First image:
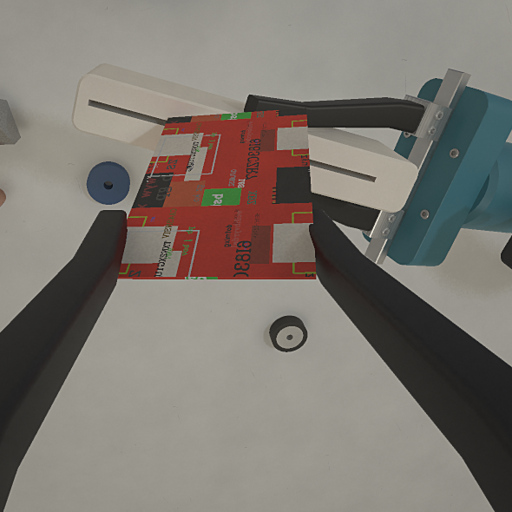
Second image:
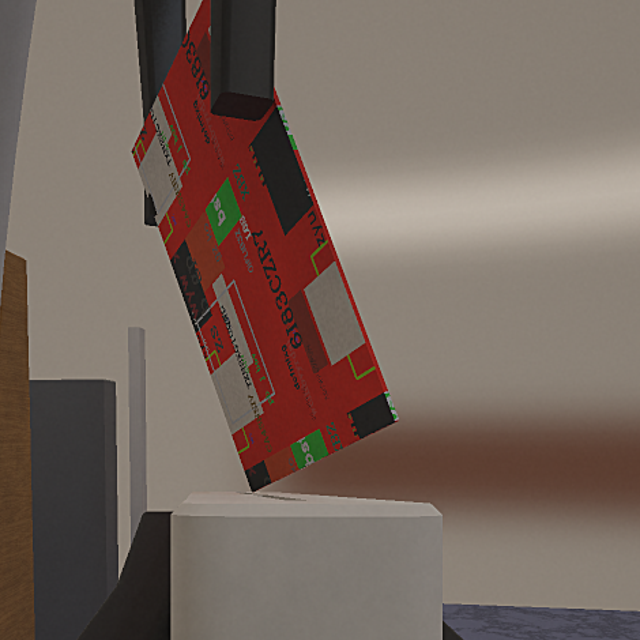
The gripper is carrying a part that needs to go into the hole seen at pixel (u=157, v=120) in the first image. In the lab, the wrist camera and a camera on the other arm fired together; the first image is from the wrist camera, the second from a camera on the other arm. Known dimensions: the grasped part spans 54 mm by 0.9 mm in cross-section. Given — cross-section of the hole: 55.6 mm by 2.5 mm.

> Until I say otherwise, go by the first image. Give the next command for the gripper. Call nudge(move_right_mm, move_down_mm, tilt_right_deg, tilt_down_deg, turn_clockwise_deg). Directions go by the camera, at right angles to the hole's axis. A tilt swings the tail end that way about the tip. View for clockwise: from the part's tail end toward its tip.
nudge(-30.7, 3.8, 11, -17, 24)
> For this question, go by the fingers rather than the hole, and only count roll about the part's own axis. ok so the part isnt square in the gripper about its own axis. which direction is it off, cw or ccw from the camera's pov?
ccw
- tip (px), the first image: (235, 113)
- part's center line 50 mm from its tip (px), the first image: (221, 191)
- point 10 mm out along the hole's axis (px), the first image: (156, 126)
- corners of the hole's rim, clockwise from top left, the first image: (88, 99), (224, 136), (222, 141), (87, 105)
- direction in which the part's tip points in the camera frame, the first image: [0.14, -0.61, 0.78]
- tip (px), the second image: (313, 462)
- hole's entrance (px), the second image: (242, 492)
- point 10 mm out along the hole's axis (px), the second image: (242, 449)
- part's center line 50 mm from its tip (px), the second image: (229, 228)
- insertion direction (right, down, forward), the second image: [0.00, 1.00, 0.00]
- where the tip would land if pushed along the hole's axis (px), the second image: (313, 494)
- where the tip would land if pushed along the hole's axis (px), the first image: (233, 110)
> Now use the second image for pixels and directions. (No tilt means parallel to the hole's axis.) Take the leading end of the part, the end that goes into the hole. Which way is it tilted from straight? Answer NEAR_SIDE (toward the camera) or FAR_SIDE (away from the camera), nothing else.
NEAR_SIDE
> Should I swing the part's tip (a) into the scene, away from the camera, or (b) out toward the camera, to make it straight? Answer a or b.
a
